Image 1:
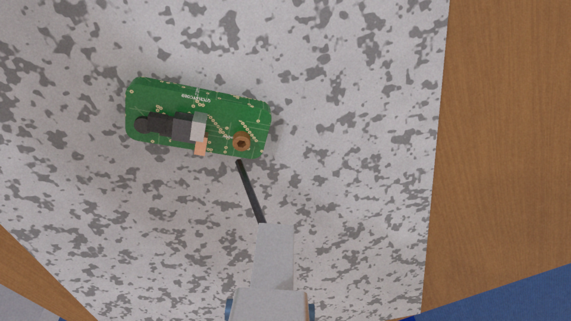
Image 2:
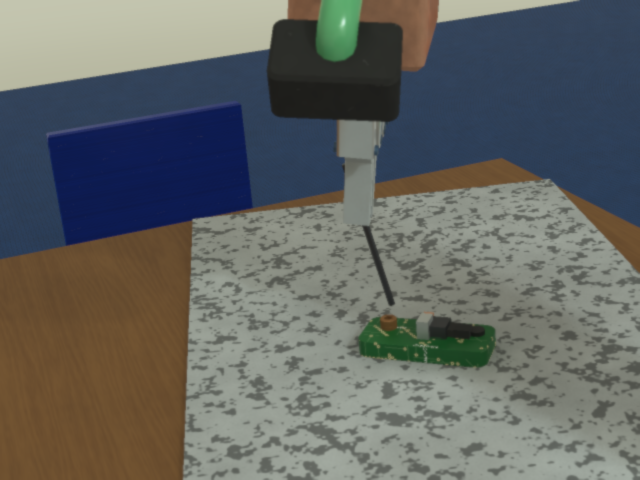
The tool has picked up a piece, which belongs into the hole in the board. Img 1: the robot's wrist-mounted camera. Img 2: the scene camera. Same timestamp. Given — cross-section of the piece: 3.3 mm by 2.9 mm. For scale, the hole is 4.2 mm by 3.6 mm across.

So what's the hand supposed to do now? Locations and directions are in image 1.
Swing the piece's rear end 14.5° left and 3.0° toward the camera, pivoting on its leading end. Roll it 11.1° clockwise, as seen from its rear end. Shift the piece 0.1 cm right and 0.7 cm toward the camera. Then slide it straight in.
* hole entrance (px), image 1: [241, 144]
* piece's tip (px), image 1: [238, 161]
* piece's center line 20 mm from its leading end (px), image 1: [250, 191]
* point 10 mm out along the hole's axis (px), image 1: [241, 157]
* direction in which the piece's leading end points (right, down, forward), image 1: [-0.34, -0.61, 0.71]
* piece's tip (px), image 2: [392, 304]
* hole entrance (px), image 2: [388, 317]
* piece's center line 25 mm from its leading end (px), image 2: [376, 257]
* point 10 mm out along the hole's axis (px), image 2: [386, 298]
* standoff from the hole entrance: 0.3 cm
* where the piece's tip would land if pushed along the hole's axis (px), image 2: [392, 311]
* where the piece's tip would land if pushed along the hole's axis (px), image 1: [238, 157]
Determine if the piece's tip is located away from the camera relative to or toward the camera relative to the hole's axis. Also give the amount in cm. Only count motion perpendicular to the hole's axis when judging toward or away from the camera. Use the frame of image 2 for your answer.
0.7 cm away
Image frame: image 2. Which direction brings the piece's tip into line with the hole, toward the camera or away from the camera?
toward
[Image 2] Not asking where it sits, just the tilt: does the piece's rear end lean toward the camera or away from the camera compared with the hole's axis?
away
